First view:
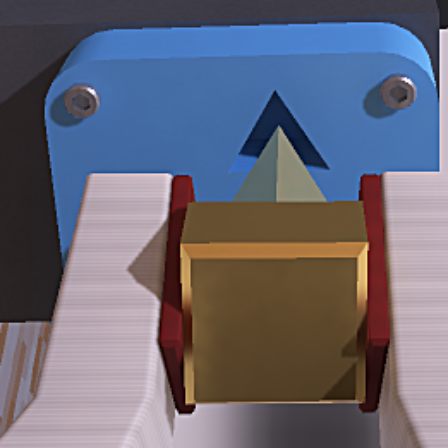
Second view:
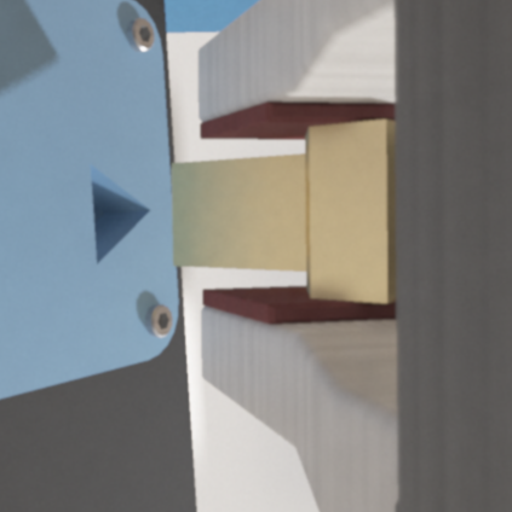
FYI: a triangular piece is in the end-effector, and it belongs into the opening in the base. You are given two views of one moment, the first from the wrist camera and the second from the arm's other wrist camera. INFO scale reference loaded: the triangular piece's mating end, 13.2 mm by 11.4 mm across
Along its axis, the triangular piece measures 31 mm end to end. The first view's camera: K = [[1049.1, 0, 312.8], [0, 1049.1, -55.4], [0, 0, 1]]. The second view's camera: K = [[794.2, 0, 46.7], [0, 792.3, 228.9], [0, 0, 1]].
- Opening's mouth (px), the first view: (277, 144)
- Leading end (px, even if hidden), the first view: (279, 179)
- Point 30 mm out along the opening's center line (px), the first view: (264, 275)
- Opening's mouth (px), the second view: (113, 212)
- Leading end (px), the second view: (187, 214)
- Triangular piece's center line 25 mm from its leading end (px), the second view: (376, 211)
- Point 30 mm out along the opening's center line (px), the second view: (307, 200)
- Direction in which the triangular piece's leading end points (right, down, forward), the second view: [-0.70, 0.00, 0.72]
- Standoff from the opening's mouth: 12 mm
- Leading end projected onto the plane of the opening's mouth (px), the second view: (120, 218)
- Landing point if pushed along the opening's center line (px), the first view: (283, 135)
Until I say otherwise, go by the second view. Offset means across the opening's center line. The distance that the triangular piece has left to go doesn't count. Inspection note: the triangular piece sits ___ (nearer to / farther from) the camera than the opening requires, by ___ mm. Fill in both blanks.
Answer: Farther from, 1 mm
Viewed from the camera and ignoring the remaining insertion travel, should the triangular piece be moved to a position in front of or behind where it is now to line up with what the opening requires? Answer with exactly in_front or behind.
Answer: in_front
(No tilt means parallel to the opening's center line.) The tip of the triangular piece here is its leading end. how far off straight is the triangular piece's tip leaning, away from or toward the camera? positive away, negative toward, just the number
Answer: -2°
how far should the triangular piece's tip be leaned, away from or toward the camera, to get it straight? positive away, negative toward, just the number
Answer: +2°
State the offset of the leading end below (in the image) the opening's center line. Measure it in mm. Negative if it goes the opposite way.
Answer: 1
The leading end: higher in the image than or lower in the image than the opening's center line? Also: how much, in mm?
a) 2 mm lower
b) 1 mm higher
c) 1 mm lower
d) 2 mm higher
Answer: c
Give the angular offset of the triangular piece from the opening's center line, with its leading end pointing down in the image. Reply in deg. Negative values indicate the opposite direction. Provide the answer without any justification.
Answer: -2
